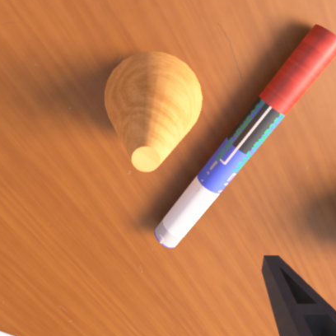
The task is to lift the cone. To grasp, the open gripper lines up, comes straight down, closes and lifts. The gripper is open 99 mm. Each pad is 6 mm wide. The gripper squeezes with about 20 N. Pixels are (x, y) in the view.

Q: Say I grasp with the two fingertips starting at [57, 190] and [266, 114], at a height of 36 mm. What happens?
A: It slips out as the fingers close.
